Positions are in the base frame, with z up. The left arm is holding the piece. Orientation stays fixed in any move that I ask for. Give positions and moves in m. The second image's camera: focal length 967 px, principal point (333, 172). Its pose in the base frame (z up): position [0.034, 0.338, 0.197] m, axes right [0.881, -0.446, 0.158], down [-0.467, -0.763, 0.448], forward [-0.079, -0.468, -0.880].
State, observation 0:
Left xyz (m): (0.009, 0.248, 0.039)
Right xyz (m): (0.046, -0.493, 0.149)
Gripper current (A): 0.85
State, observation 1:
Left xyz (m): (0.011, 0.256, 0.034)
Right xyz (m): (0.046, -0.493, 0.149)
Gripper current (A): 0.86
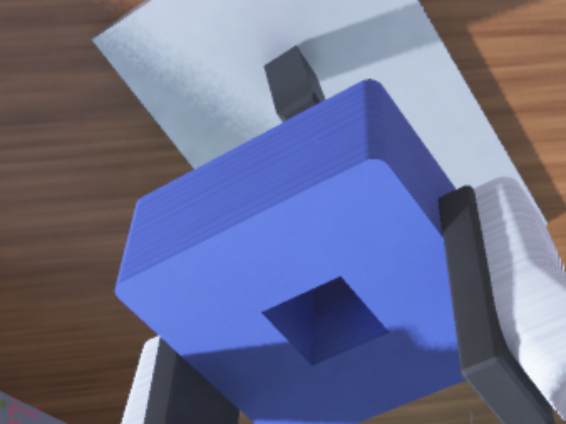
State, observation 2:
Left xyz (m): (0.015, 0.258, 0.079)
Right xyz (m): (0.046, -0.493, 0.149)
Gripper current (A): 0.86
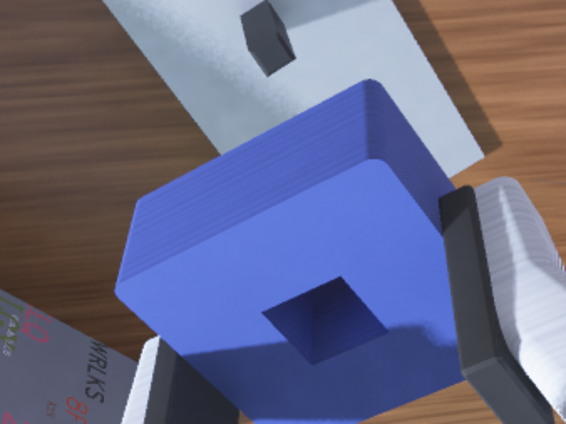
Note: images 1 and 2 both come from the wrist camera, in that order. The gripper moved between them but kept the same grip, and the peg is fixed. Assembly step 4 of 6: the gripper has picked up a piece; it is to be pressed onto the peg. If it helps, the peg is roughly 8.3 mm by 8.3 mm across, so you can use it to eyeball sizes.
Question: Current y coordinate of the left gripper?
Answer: 0.258

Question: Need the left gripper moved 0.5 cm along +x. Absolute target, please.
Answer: (0.020, 0.258, 0.079)
